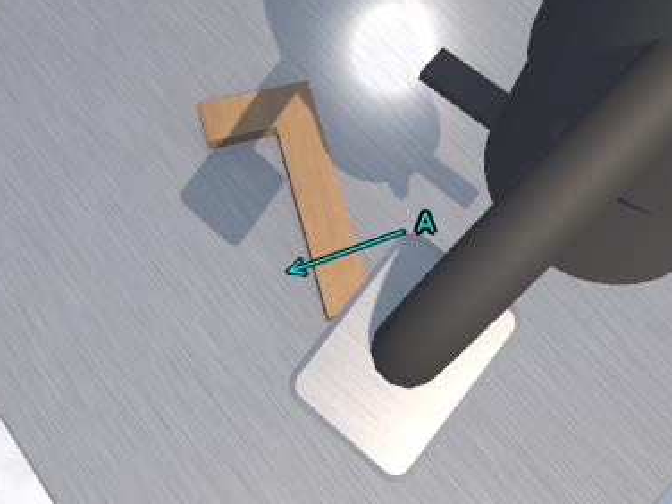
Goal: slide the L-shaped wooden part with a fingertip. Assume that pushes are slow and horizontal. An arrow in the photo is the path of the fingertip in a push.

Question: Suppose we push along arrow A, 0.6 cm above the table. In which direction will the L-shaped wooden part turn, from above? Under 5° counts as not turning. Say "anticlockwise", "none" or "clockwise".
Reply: clockwise
